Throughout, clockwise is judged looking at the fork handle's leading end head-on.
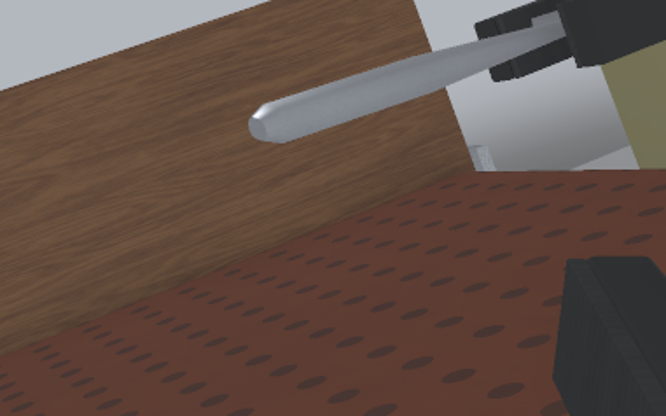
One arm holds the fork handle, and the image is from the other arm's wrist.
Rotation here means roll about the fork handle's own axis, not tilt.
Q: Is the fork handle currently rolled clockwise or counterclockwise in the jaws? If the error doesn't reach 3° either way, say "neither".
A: Clockwise

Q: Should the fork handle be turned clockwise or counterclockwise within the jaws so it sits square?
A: Counterclockwise
